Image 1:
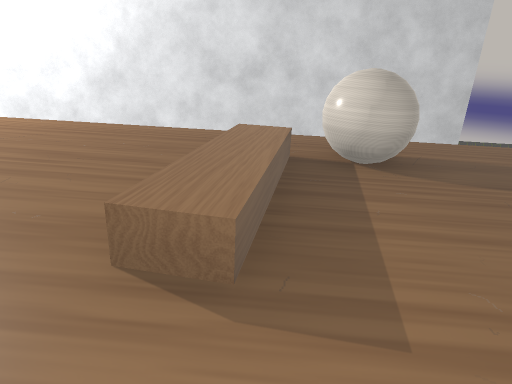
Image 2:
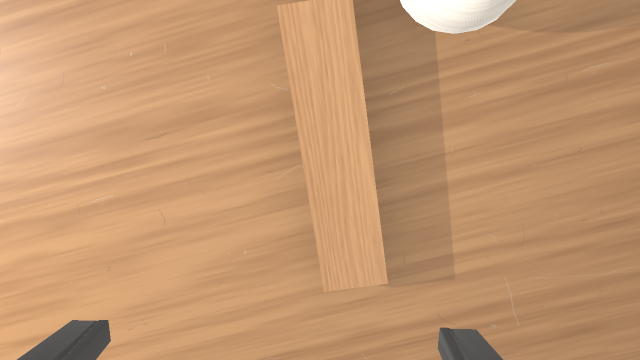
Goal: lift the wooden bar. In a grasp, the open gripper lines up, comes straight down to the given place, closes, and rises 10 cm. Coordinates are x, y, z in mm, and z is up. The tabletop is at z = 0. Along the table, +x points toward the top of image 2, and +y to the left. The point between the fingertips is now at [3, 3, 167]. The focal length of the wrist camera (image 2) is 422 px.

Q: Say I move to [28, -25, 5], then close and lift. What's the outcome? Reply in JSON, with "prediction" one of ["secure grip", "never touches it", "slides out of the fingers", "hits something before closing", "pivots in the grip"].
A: {"prediction": "secure grip"}

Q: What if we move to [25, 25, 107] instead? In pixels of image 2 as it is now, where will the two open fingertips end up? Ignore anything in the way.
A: [124, 169] and [331, 173]

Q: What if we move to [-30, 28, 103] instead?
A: [139, 305] and [324, 309]

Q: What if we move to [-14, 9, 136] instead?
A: [148, 317] and [386, 323]

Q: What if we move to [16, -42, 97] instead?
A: [317, 187] and [510, 191]

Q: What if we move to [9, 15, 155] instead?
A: [81, 276] and [374, 282]
